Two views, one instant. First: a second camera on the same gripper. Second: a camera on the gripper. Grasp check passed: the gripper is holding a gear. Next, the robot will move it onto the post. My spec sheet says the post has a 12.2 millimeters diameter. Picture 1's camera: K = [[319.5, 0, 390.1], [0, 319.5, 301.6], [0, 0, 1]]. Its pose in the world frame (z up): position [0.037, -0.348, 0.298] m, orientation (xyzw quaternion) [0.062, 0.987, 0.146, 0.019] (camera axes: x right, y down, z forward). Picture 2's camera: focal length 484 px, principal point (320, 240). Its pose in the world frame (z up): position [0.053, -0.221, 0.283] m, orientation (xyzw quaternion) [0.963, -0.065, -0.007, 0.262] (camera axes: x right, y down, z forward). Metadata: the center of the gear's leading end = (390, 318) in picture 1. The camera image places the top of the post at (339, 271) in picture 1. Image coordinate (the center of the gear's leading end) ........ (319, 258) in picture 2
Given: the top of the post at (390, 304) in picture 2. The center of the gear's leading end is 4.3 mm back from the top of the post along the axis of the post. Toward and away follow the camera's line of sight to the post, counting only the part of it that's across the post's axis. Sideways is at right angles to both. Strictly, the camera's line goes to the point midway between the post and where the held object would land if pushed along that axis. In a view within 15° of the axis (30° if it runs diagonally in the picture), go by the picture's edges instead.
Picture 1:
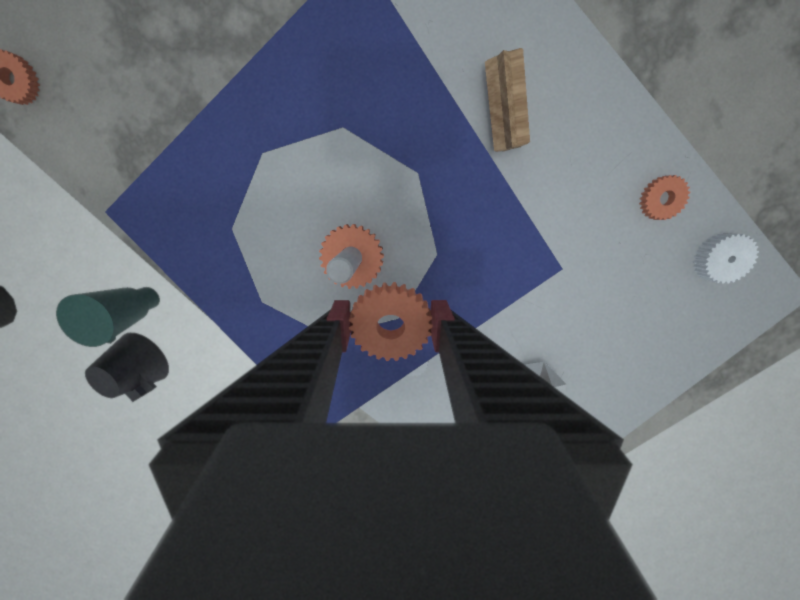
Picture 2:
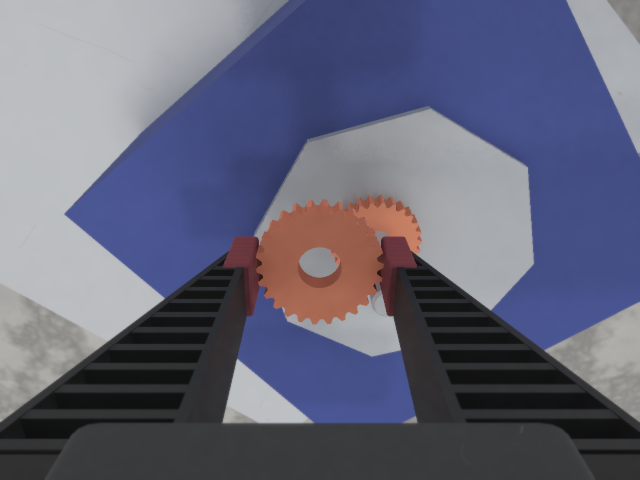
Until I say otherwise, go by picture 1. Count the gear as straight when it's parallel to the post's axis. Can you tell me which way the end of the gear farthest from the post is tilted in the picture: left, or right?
Right

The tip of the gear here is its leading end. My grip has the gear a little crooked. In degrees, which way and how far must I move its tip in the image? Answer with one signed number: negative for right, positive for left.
-4°

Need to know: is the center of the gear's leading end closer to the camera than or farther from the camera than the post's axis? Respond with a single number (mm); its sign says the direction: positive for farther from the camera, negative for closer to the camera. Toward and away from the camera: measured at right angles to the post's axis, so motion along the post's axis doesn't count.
+11.7

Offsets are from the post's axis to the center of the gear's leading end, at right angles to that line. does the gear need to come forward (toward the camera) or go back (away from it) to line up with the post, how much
forward, 11.7 mm

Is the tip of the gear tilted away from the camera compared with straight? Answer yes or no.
no

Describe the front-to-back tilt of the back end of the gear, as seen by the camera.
Leaning away from the camera
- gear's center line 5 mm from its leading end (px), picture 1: (390, 324)
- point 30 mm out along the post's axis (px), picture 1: (324, 287)
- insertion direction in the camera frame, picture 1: [0.02, -0.29, 0.96]
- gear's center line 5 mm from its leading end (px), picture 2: (319, 264)
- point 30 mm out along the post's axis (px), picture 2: (406, 371)
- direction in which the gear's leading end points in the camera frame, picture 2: [-0.01, -0.34, 0.94]
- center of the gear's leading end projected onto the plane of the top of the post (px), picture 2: (319, 250)
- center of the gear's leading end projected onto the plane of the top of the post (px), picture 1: (391, 315)

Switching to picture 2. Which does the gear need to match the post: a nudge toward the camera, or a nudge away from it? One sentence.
It needs a nudge away from the camera.
